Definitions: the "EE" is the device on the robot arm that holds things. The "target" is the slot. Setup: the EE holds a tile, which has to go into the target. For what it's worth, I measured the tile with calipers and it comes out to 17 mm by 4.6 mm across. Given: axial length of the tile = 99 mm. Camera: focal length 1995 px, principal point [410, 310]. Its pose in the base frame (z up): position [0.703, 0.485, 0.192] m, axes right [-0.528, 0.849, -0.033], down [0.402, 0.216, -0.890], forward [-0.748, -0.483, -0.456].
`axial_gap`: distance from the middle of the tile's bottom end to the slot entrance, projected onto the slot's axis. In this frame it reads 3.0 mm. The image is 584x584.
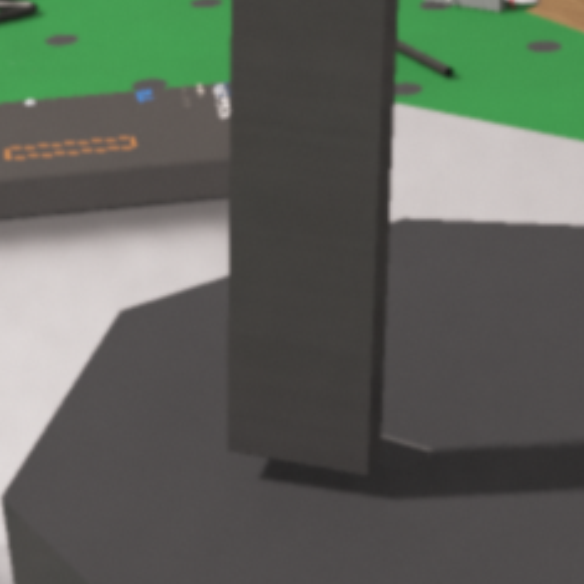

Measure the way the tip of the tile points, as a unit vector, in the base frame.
[0.13, -0.01, -0.99]
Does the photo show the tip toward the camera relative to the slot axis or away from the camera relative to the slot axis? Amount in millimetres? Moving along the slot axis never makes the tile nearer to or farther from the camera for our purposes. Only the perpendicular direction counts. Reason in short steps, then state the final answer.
Tip at [303, 455], slot at [356, 442]
Gap along the axis ≈ 3.0 mm
Pushed straight in, it lands at [305, 478]
Its miss has a component of 33.1 px toward the camera
Scale that way ≈ 4.46 px/mm
Offset = 33.1 / 4.46 = 7.4 mm
So: Toward, 7.4 mm
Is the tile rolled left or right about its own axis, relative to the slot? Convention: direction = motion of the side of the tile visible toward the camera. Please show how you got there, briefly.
Across its tip, its midline runs from [234, 443] to [373, 468]
Matched to the slot, that would run from [243, 437] to [366, 475]
So it's rolled about 14° right
So: Right
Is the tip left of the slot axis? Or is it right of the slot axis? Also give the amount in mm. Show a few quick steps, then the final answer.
Tip at [303, 455], slot at [356, 442]
Gap along the axis ≈ 3.0 mm
Pushed straight in, it lands at [305, 478]
Its miss has a component of 53.3 px left
Scale that way ≈ 8.57 px/mm
Offset = 53.3 / 8.57 = 6.2 mm
So: Left, 6.2 mm
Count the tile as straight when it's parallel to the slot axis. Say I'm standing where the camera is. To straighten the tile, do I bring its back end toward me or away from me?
Toward
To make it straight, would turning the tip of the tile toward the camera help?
No
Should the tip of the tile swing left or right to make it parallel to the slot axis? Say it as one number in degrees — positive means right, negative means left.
5
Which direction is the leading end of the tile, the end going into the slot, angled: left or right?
left
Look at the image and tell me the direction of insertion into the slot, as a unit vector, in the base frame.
[0.00, 0.00, -1.00]
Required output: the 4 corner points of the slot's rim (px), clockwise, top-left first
[281, 433], [307, 413], [432, 450], [408, 472]
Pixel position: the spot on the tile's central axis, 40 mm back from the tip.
[311, 117]
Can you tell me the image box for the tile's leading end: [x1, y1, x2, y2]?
[226, 435, 380, 476]
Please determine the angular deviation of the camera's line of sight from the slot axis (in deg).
59 degrees
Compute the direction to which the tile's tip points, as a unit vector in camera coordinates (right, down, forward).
[-0.04, 0.93, 0.36]
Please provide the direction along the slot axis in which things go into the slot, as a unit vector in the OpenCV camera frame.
[0.03, 0.89, 0.46]
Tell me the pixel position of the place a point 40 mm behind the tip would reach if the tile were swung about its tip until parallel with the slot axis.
[281, 130]
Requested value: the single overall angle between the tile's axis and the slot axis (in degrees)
7 degrees
